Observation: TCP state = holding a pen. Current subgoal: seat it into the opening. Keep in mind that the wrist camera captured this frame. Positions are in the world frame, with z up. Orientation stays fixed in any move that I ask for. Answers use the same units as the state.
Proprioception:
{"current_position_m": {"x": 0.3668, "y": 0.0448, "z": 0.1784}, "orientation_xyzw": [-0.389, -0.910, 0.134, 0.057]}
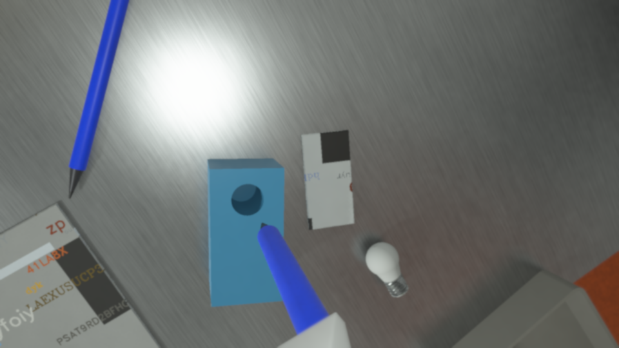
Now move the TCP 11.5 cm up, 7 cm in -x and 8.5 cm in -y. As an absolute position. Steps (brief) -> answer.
Now at {"x": 0.3668, "y": 0.0448, "z": 0.1784}
Move by {"x": -0.0700, "y": -0.0850, "z": 0.1150}
x: 0.3668 - 0.0700 = 0.2968
y: 0.0448 - 0.0850 = -0.0402
z: 0.1784 + 0.1150 = 0.2934
So: {"x": 0.2968, "y": -0.0402, "z": 0.2934}
